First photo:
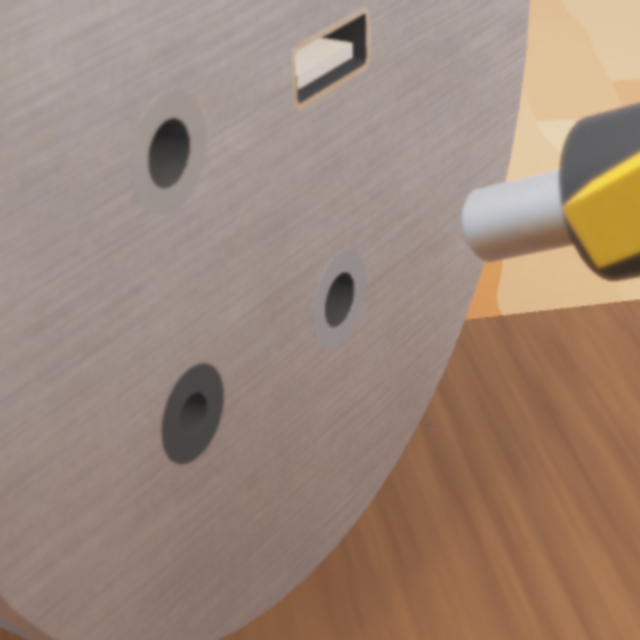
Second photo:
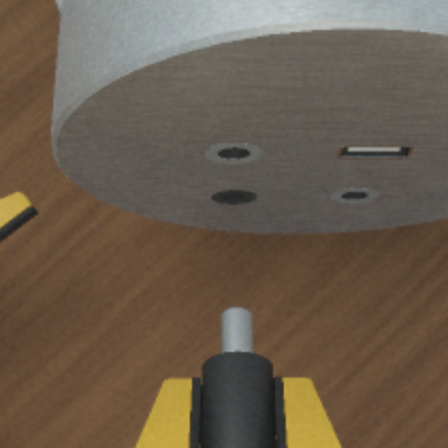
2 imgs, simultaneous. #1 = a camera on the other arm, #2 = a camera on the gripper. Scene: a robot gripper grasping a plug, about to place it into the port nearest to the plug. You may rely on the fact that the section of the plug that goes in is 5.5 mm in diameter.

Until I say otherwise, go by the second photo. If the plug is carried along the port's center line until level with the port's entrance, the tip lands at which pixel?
(234, 154)

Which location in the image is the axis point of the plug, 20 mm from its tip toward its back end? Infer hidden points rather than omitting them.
(237, 419)

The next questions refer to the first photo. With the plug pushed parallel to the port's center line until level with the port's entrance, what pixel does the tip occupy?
(169, 160)

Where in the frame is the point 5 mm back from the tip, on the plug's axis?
(532, 215)

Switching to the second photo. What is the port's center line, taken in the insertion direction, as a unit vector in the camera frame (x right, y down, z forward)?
[-0.02, -0.97, 0.24]

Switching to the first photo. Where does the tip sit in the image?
(475, 227)

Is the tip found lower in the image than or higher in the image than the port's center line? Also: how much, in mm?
Lower, 0.5 mm

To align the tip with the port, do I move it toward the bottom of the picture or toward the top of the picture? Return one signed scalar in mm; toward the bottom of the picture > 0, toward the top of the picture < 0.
-0.5

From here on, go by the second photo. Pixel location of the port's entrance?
(233, 153)

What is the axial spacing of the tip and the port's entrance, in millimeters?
28.8 mm

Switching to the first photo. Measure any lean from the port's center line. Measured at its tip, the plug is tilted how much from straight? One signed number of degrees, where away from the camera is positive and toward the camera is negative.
+12°

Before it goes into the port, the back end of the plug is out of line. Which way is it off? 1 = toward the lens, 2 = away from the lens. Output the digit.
1

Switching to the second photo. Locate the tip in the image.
(236, 312)

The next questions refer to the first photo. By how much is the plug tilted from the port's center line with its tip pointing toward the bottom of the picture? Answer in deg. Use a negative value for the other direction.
21

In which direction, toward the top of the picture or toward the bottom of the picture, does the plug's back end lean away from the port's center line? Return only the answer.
Up

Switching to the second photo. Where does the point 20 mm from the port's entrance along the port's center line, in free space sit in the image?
(235, 261)

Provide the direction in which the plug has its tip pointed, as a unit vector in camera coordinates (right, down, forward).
[-0.01, -0.79, 0.61]

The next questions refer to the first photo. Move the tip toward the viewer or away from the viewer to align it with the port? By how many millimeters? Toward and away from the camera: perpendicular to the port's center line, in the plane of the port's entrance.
Toward, 0.3 mm

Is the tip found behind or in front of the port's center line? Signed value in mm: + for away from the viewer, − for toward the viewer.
0.3

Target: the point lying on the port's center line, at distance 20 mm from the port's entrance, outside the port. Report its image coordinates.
(374, 198)

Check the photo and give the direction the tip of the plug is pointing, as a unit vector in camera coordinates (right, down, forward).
[-0.72, 0.07, 0.69]

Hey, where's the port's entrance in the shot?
(169, 153)
